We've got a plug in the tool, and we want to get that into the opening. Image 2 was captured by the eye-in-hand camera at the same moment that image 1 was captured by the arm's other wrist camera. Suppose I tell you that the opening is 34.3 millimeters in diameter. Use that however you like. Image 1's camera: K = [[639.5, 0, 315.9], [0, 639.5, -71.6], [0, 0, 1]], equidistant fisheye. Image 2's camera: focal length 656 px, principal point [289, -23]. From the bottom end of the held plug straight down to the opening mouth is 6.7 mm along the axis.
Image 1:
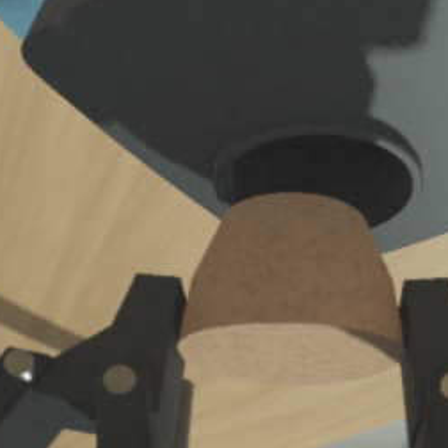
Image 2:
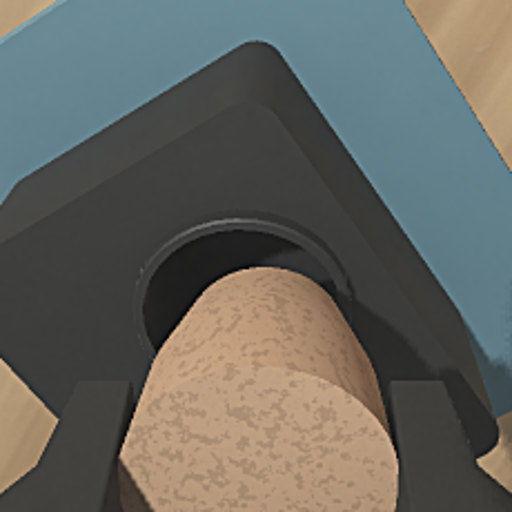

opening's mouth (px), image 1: [318, 192]
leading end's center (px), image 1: [294, 229]
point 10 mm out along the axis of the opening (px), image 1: [318, 239]
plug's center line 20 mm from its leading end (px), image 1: [291, 333]
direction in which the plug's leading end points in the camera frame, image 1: [0.00, -0.57, 0.82]
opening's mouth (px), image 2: [242, 315]
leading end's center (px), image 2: [265, 336]
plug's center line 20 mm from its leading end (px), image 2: [259, 451]
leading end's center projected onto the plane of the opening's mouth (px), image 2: [266, 305]
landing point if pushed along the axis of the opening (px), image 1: [294, 198]
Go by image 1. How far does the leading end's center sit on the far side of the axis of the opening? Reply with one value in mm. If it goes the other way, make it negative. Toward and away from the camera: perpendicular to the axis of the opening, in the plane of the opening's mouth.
2.2
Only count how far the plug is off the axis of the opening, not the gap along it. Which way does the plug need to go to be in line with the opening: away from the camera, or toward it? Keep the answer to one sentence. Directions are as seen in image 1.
It needs to go toward the camera.
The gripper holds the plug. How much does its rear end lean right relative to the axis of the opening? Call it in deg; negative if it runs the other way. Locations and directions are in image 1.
0
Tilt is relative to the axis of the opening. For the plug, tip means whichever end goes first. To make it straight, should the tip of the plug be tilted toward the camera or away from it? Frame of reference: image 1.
The tip should be tilted 2° away from the camera.
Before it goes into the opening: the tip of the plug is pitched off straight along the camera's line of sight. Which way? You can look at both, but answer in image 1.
Toward the lens
